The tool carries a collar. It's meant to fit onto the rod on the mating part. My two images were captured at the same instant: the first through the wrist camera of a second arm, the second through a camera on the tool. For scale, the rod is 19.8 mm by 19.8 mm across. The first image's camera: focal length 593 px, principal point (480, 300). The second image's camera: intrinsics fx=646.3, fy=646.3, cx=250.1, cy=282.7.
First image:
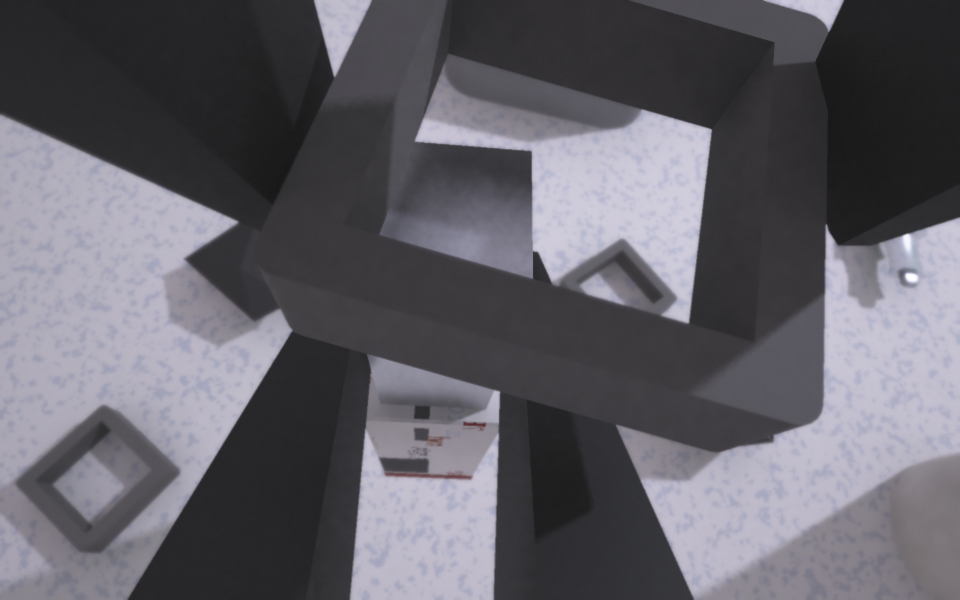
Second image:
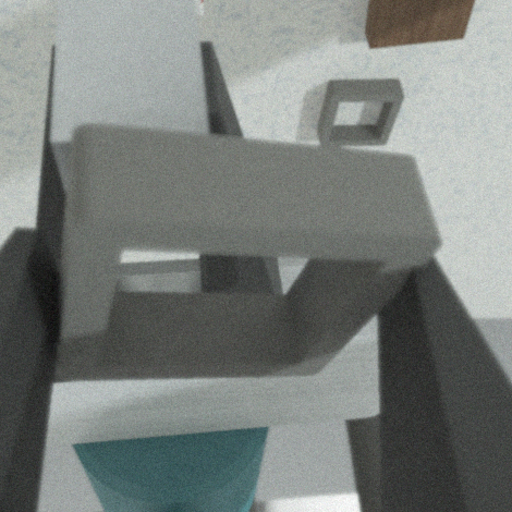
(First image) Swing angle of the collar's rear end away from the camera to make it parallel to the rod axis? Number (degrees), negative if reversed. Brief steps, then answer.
If it were straight, the collar would be seen about 35° from end-on
It's seen about 35° from end-on
Its rear end leans 35 - 35 = 0°
So: 0
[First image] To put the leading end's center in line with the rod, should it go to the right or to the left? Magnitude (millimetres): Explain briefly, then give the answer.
Leading end at (552, 203), rod at (446, 214)
Gap along the axis ≈ 7.7 mm
Pushed straight on, it lands at (539, 240)
Its miss has a component of 95.7 px to the right
Scale that way ≈ 8.79 px/mm
Offset = 95.7 / 8.79 = 10.9 mm
So: 10.9 mm left
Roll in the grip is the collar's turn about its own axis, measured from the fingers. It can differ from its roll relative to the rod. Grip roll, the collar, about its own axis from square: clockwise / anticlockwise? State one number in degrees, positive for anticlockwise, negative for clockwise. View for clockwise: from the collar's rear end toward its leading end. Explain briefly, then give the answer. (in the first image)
Across its leading end, its midline runs from (357, 147) to (747, 258)
Square in the fingers, that would run from (347, 184) to (745, 220)
So it's rolled about 13° clockwise
So: -13
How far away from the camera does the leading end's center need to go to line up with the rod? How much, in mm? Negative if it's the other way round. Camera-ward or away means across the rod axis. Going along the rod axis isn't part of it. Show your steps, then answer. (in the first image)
The first image: leading end at (552, 203), rod at (446, 214)
The second image: leading end at (218, 238), rod at (137, 187)
Let g be the gap along the axis, d the offset away from the first image's camera, and s the offset to the right in the first image
s ≈ 10.9 mm
In the first image it looks 2.0 mm out along the axis: 0.53 g + 0.84 d - 0.13 s = 2.0
In the second image it looks 7.1 mm out along the axis: 0.79 g - 0.62 d + 0.06 s = 7.1
Solving: g = 7.6 mm, d = -0.7 mm
So: 0.7
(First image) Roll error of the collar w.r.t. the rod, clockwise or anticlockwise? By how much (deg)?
13 deg clockwise
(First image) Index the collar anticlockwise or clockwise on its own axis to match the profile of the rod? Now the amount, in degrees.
13 deg anticlockwise
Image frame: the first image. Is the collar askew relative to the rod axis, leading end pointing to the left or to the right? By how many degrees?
2 deg left
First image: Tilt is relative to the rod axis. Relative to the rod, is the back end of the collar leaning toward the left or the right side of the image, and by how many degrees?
Toward the right side, 2 degrees
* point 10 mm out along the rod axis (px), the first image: (450, 160)
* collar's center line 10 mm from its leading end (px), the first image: (579, 140)
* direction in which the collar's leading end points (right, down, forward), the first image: [-0.12, 0.39, 0.91]
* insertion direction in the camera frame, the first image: [-0.09, 0.40, 0.91]
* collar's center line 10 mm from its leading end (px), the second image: (226, 302)
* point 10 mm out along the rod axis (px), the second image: (139, 247)
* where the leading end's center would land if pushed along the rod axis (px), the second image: (213, 194)
